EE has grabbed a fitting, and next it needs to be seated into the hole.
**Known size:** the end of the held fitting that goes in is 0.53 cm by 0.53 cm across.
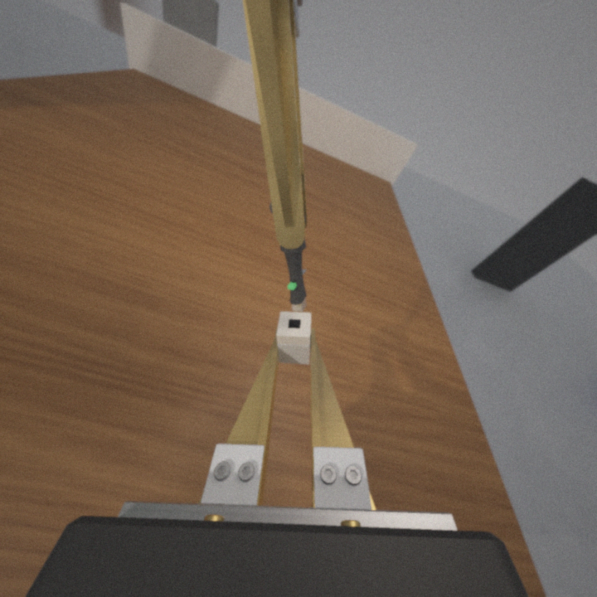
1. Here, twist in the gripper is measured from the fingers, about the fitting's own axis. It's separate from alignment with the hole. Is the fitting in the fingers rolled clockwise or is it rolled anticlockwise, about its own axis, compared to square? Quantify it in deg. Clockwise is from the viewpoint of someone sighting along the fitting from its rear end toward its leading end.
Can't tell exactly from this view: probably between 32° clockwise and 2° clockwise. A closer look or another angle would help.
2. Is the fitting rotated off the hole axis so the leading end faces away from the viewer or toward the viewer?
Toward
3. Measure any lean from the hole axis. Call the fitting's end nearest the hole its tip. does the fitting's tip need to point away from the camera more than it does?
yes
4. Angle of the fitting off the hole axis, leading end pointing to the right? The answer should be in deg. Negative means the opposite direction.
4
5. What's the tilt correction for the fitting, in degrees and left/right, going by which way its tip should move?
4° left
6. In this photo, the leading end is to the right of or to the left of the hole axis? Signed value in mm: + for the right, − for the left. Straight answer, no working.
3
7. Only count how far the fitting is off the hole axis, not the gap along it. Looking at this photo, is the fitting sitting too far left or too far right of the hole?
It's sitting too far right.
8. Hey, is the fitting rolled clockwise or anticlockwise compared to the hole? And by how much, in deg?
Can't tell exactly from this view: somewhere between 35° clockwise and 5° clockwise. A closer look or another angle would help.
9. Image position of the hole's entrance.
(294, 323)
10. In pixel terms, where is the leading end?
(299, 308)
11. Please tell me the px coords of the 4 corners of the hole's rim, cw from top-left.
(289, 319), (300, 319), (300, 328), (287, 327)
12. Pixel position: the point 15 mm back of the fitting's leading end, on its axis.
(296, 280)
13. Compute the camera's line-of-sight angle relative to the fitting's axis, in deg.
56
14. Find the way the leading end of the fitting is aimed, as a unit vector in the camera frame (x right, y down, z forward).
[0.09, 0.84, 0.53]
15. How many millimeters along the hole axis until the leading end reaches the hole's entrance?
10 mm
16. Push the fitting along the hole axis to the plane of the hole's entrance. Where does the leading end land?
(299, 322)
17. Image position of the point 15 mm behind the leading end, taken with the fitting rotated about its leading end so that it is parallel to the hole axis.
(299, 283)
